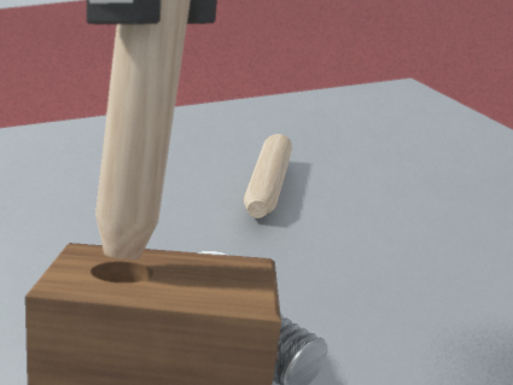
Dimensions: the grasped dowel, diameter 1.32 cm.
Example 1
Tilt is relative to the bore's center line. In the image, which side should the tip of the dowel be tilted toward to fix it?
Right
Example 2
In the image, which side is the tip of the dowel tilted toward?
Left
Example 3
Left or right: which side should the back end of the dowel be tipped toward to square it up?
Left
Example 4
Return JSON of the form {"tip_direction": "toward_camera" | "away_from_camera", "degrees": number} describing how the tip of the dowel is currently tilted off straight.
{"tip_direction": "toward_camera", "degrees": 8}
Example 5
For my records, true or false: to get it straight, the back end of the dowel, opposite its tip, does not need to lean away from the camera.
True
